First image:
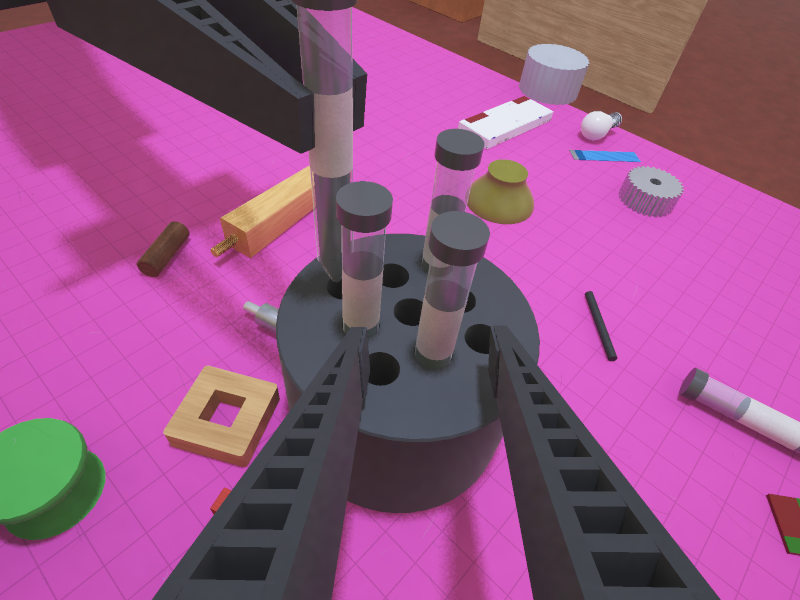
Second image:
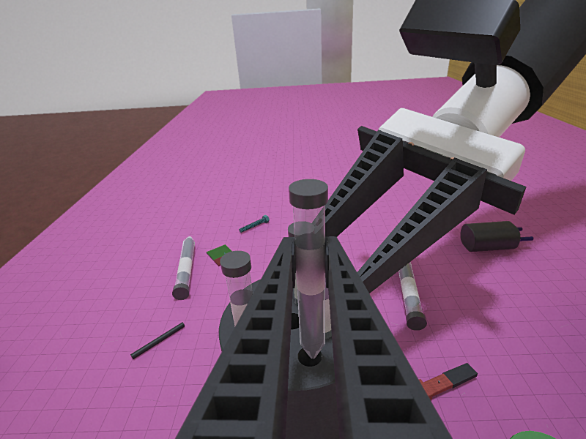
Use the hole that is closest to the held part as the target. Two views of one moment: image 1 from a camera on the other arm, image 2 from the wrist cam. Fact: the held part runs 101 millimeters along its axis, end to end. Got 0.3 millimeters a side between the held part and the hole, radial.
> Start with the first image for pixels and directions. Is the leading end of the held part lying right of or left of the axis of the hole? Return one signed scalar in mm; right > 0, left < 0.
-3
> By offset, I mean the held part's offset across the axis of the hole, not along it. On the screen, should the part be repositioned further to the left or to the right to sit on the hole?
It should be repositioned further to the right.
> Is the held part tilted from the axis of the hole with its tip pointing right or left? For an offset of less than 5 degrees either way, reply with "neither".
neither
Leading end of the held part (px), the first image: [336, 279]
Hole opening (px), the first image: [344, 286]
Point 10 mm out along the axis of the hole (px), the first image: [344, 268]
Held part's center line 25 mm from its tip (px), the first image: [334, 228]
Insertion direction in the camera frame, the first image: [-0.08, 0.65, 0.75]
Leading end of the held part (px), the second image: [312, 356]
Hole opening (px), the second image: [309, 356]
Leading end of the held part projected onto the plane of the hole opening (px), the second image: [312, 360]
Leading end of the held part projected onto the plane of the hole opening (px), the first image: [336, 284]
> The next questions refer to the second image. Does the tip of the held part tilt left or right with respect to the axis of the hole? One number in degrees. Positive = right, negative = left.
-0.4
